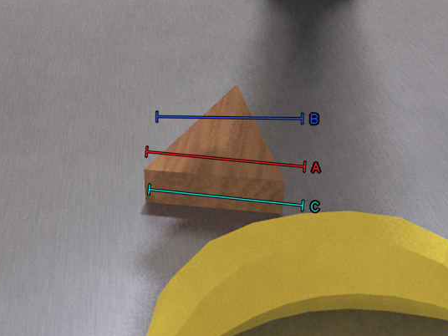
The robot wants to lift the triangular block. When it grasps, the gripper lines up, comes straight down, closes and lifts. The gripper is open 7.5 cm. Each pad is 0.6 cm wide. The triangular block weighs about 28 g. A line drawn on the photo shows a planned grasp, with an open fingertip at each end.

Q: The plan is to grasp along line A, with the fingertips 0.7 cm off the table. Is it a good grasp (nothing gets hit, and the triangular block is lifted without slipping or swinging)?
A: Yes.
